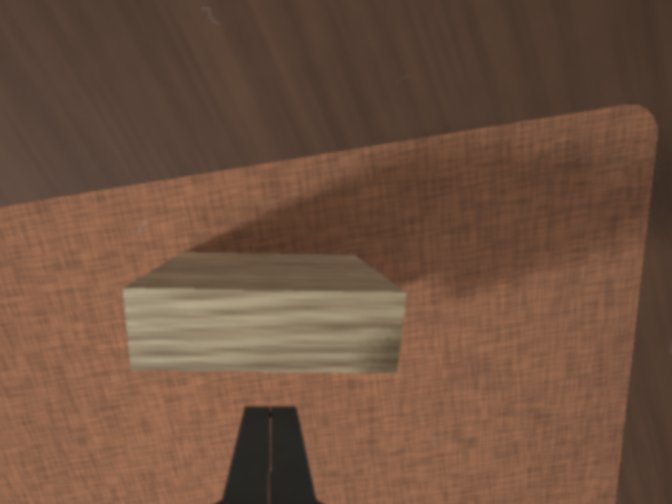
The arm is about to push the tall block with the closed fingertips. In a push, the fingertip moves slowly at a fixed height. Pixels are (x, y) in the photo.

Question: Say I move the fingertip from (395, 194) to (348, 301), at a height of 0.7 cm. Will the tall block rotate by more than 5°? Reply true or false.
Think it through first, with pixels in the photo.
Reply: In the photo, it goes mostly down.
The center of mass is at (267, 300). Projected to the push's height, it's at (268, 283).
The push's line passes right of the center of mass.
Pushing down, right of the center of mass, turns it clockwise.
Answer: true
